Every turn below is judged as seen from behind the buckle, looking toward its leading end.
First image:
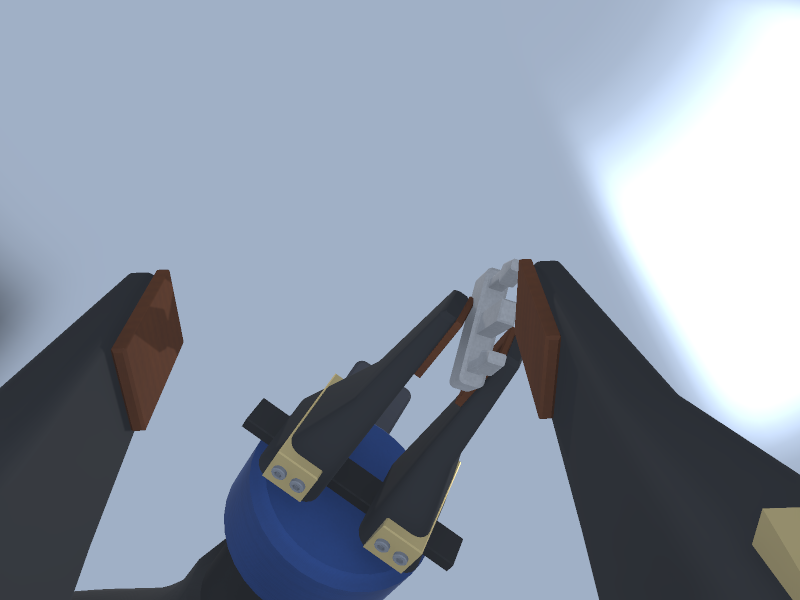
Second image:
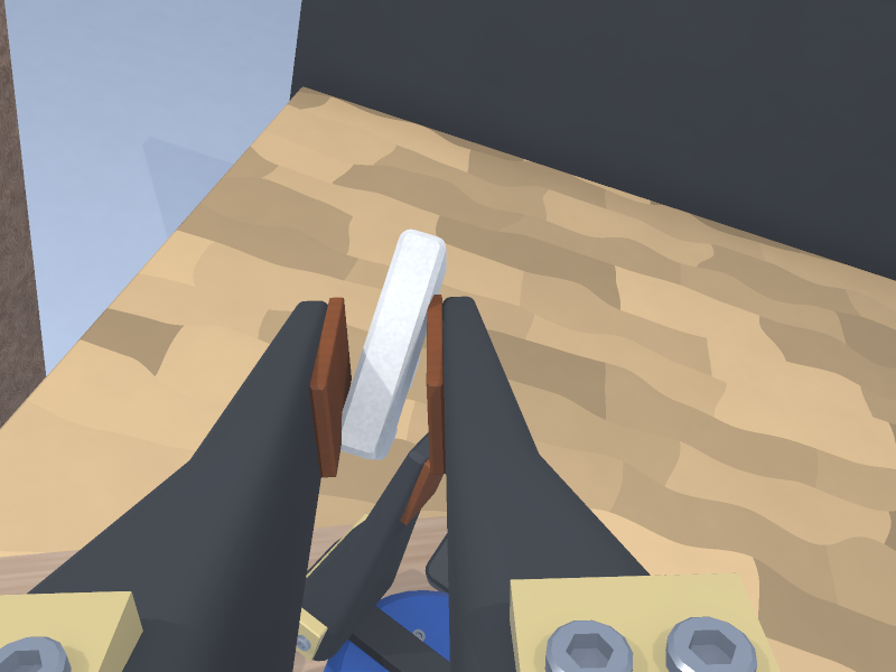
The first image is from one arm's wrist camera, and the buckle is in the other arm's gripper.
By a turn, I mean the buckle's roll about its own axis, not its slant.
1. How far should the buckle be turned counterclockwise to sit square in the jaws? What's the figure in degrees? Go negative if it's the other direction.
19
